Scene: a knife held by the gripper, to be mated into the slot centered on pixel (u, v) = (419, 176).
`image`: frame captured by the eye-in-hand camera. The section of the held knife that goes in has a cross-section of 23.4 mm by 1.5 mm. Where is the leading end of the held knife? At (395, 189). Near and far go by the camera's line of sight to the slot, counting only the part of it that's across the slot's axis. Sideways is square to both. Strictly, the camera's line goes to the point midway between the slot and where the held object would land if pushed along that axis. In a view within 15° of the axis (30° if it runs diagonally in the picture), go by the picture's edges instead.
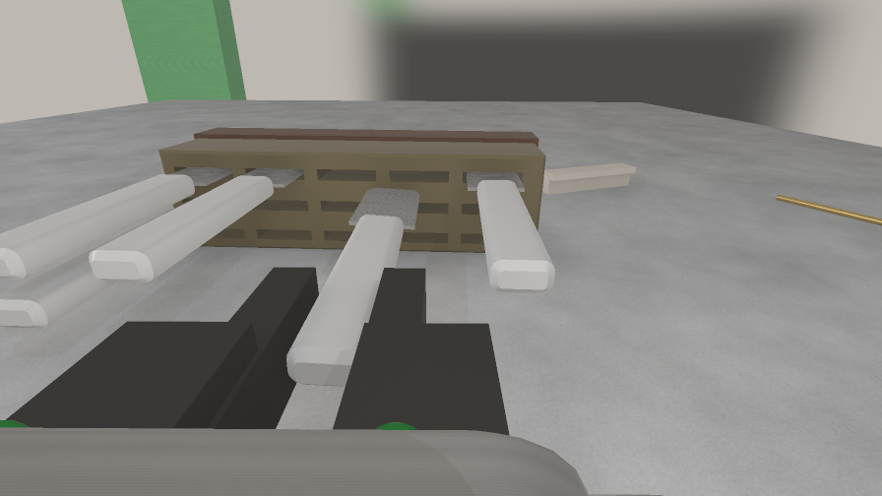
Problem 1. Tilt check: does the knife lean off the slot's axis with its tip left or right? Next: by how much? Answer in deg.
2 degrees left
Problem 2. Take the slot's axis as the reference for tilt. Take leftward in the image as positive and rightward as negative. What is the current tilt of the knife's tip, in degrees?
2°
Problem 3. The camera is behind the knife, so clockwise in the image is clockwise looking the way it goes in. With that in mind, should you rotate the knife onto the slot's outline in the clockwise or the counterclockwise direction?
Rotate it in the counterclockwise direction.
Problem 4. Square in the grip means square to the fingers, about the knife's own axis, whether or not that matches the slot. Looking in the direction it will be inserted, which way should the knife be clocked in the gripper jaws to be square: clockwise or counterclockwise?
Counterclockwise
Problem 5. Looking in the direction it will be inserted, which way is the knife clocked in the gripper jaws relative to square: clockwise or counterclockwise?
Clockwise
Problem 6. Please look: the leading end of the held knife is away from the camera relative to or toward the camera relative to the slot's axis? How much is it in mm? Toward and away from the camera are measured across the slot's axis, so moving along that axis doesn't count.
10.2 mm away
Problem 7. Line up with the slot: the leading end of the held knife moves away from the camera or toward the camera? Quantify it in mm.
10.2 mm toward
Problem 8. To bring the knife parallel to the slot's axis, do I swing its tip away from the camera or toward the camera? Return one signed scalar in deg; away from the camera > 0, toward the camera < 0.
-1
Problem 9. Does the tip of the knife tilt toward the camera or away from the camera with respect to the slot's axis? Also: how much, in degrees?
1 degree away
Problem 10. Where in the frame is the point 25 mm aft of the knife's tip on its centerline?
(389, 206)
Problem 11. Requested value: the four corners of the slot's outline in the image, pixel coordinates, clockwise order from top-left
(389, 170), (449, 171), (448, 182), (389, 181)
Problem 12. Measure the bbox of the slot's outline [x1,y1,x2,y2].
[389, 170, 449, 182]
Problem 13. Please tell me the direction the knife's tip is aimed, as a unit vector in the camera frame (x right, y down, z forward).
[0.00, -0.40, 0.92]
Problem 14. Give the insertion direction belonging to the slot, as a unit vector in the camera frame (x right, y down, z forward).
[0.04, -0.40, 0.91]
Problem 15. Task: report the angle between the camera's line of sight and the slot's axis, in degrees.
15
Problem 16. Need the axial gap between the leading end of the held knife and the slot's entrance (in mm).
0.5
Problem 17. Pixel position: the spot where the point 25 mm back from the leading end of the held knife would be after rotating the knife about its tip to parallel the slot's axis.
(386, 206)
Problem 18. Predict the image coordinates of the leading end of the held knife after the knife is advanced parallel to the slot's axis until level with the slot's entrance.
(395, 189)
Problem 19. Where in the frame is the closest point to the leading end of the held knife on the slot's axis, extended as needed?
(419, 176)
